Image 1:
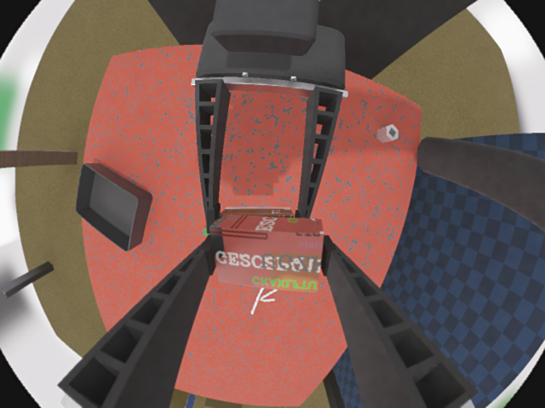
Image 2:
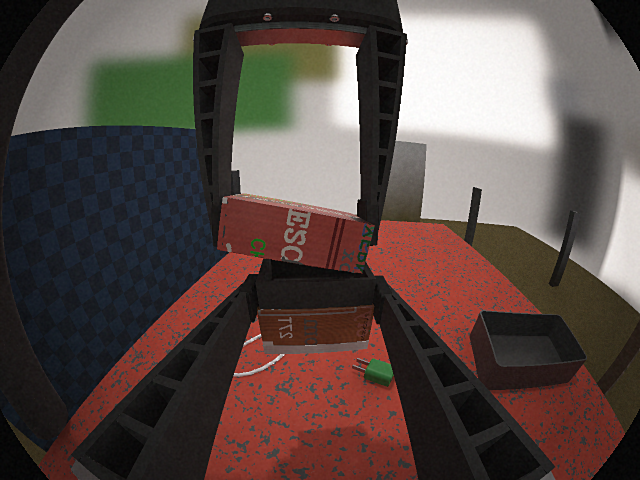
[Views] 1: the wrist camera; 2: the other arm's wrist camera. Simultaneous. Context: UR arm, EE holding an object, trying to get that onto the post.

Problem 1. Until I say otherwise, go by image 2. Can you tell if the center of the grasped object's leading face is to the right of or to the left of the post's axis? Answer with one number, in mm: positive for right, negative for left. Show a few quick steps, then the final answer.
Leading end at [290, 249], post at [314, 265]
Gap along the axis ≈ 10.9 mm
Pushed straight on, it lands at [291, 269]
Its miss has a component of 23.0 px left
Scale that way ≈ 1.93 px/mm
Offset = 23.0 / 1.93 = 11.9 mm
Answer: -11.9
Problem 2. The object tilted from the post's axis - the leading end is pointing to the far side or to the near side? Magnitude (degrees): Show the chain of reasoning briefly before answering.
Leading end at [290, 249]
20 mm back along its center line: [298, 209]
If it were straight, that would be at [289, 209]
The difference has a component of 1.2 px to the far side
At about 0.49 px/mm, that's 1.2 / 0.49 = 2.4 mm
Its back end leans asin(2.4 / 20) = 7° that way, so its leading end points to the near side
Answer: 7 degrees to the near side
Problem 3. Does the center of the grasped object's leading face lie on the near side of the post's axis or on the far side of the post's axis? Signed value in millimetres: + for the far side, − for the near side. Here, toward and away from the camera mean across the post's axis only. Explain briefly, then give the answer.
Image 2: leading end at [290, 249], post at [314, 265]
Image 1: leading end at [271, 244], post at [254, 244]
Let g be the gap along the axis, d the offset away from image 2's camera, and s the offset to the right in image 2
s ≈ -11.9 mm
In image 2 it looks 7.4 mm out along the axis: 0.89 g + 0.46 d + 0.03 s = 7.4
In image 1 it looks -2.0 mm out along the axis: 0.37 g + 0.91 d + 0.18 s = -2.0
Solving: g = 10.9 mm, d = -4.3 mm
Answer: -4.3
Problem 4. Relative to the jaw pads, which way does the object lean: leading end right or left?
left
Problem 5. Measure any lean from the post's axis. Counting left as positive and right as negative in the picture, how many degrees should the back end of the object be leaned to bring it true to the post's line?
11°
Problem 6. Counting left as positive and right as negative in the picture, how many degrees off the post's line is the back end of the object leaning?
-11°
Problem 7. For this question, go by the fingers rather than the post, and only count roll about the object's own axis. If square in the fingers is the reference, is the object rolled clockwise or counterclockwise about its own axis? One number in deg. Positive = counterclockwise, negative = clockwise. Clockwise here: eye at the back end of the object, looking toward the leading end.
+1
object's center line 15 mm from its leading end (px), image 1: [266, 256]
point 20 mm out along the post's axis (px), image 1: [252, 255]
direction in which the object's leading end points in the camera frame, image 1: [0.18, -0.28, 0.94]
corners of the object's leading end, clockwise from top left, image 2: [217, 249], [238, 230], [343, 249], [362, 273]
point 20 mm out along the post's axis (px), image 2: [314, 228]
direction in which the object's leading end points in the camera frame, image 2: [-0.20, 0.96, 0.21]
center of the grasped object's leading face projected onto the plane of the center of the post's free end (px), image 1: [271, 239]
